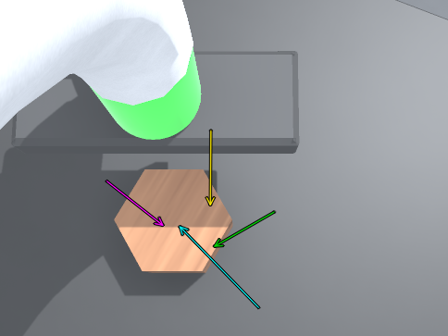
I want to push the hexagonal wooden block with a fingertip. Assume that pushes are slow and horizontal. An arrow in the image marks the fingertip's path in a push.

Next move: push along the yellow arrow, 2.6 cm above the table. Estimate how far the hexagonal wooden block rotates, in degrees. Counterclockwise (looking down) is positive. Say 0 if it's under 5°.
-18
